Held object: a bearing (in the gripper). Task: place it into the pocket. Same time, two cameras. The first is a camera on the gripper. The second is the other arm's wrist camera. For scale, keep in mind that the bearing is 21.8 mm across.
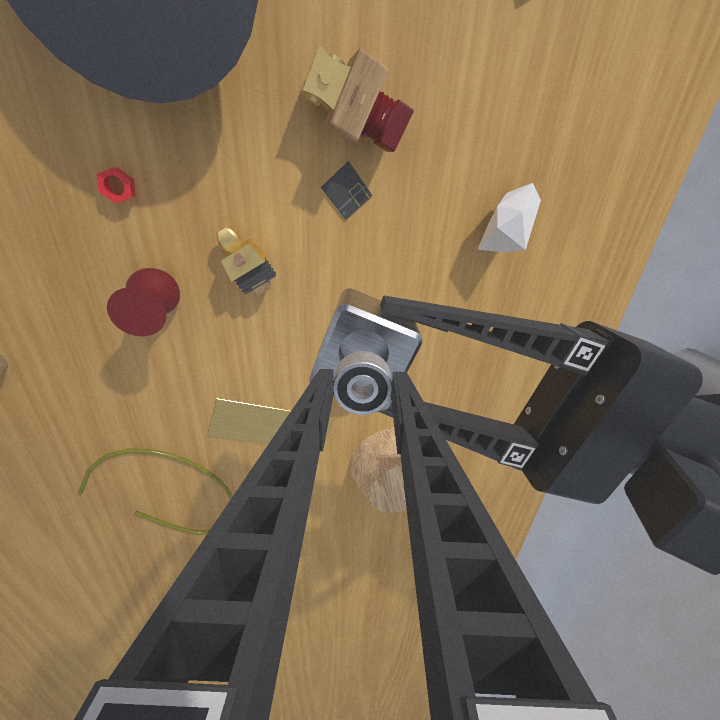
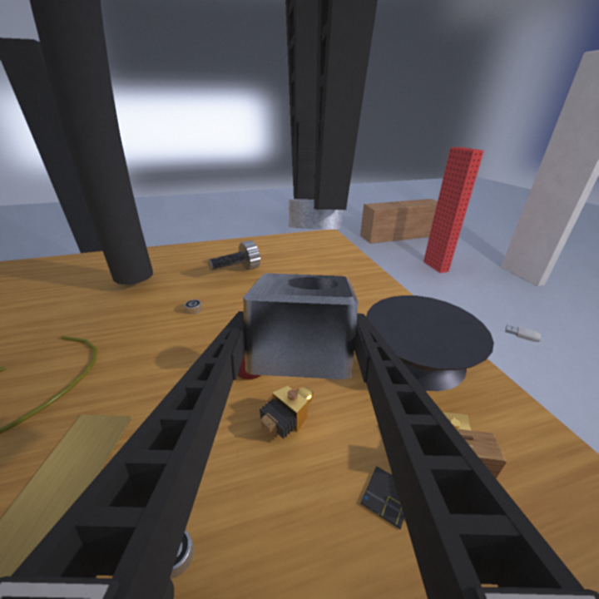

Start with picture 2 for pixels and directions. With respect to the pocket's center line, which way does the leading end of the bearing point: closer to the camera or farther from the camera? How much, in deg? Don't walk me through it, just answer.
0 deg

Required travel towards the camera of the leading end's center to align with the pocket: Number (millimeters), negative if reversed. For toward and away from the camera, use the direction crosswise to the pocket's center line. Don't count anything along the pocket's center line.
0
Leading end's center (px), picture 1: [362, 376]
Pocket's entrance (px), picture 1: [363, 353]
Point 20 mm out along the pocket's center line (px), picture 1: [362, 373]
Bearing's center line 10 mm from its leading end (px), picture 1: [362, 388]
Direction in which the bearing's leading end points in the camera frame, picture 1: [0.02, -0.40, 0.92]
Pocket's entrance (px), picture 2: [312, 282]
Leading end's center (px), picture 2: [314, 227]
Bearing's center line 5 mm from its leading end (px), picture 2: [315, 214]
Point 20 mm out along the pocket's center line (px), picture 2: [313, 236]
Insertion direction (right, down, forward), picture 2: [-0.02, 0.96, 0.29]
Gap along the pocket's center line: 24 mm
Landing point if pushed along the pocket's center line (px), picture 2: [312, 282]
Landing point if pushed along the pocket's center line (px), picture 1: [363, 353]
